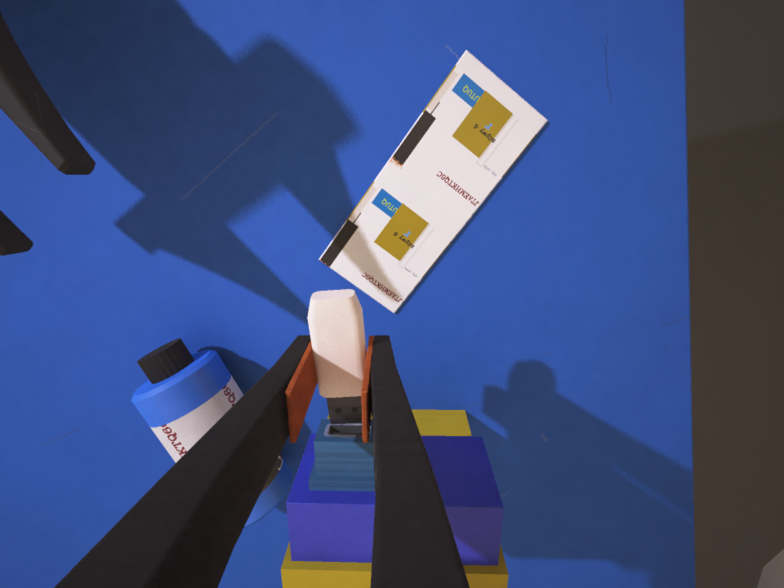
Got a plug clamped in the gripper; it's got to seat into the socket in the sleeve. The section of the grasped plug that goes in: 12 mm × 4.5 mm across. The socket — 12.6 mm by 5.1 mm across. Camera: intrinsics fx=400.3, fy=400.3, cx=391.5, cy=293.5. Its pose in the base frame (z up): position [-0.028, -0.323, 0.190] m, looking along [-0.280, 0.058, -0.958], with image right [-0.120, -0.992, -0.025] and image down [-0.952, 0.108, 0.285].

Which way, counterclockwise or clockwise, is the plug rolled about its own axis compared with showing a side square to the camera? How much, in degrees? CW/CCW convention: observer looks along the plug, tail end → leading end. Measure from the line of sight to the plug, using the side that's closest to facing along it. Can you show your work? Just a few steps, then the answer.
Across its leading end, its midline runs from (331, 420) to (366, 418)
Square to the camera, that would run from (331, 422) to (366, 416)
So it's rolled about 10° clockwise
Answer: clockwise, 10°
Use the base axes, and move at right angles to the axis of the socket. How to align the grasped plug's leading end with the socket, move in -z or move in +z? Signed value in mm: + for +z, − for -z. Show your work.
Move right ≈ -0.6 mm, along [-0.12, -0.98, -0.15]
Move away from the camera ≈ -2.5 mm, along [0.02, 0.15, -0.99]
z: -0.6 × -0.15 + -2.5 × -0.99 = 2.6 mm
Answer: 2.6
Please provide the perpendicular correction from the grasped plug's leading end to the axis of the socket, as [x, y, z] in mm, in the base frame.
[0.0, 0.2, 2.5]
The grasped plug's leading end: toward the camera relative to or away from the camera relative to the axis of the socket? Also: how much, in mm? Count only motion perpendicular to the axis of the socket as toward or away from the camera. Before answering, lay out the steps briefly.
Leading end at (349, 419), socket at (347, 430)
Gap along the axis ≈ 2.3 mm
Pushed straight in, it lands at (349, 425)
Its miss has a component of 4.4 px away from the camera
Scale that way ≈ 1.8 px/mm
Offset = 4.4 / 1.8 = 2.4 mm
Answer: away, 2.4 mm
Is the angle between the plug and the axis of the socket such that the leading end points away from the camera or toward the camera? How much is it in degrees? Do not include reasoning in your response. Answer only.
away, 4°
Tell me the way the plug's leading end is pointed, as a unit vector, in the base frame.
[-0.99, 0.06, -0.09]
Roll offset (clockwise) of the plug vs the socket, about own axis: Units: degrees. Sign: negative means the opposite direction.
-1
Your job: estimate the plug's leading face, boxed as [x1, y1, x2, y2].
[330, 414, 367, 424]
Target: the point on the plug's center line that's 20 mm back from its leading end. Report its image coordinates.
(342, 368)
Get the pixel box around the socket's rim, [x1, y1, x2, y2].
[327, 425, 367, 435]
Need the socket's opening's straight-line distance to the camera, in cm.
14.1 cm
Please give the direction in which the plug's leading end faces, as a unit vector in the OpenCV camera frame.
[0.07, 0.93, 0.37]
